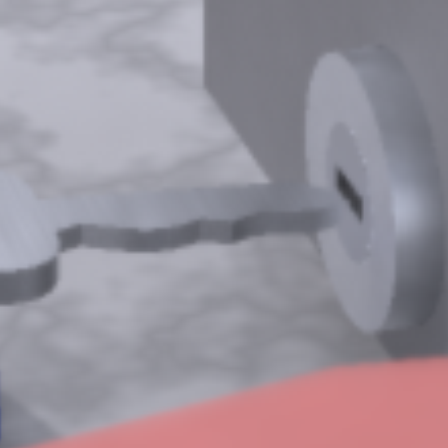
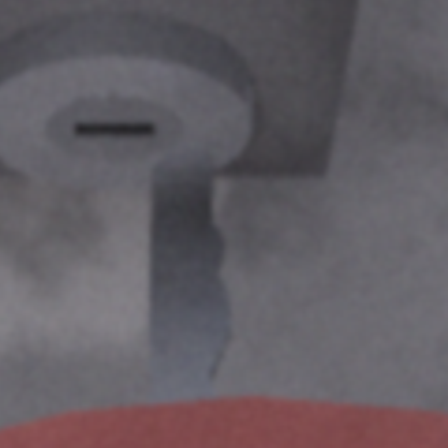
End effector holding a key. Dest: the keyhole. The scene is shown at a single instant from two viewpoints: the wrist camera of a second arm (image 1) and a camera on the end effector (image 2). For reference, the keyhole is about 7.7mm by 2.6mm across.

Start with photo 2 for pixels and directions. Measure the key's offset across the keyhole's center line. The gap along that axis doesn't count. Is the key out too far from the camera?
No
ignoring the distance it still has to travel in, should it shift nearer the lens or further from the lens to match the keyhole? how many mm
further from the lens, 2.6 mm
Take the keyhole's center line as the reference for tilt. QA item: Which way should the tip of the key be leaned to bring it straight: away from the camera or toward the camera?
The tip should be leaned 4° toward the camera.
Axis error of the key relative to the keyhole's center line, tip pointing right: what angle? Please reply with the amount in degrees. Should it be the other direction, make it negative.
0
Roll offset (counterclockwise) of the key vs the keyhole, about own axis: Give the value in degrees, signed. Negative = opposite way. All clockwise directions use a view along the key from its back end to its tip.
0
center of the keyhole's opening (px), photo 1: (349, 192)
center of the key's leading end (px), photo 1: (337, 207)
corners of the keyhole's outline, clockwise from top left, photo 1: (336, 162), (362, 198), (362, 223), (336, 187)
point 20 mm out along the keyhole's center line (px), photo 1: (141, 223)
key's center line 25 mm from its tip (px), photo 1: (68, 228)
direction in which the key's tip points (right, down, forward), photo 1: [0.93, -0.08, 0.36]
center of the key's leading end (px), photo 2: (190, 148)
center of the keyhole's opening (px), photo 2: (114, 128)
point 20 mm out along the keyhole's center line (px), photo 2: (112, 320)
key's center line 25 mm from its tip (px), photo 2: (192, 390)
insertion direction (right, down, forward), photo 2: [0.00, -0.93, 0.37]
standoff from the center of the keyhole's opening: 3.5 mm
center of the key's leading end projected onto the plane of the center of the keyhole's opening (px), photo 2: (189, 115)
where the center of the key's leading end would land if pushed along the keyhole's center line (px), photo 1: (374, 202)
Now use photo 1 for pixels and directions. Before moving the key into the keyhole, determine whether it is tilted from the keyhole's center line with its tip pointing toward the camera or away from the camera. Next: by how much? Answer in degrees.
away, 2 degrees
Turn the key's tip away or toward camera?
toward
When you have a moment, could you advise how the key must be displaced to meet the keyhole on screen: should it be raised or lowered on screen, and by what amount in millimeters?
Raised, 1.2 mm
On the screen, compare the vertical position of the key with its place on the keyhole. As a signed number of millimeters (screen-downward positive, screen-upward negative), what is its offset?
+1.2 mm
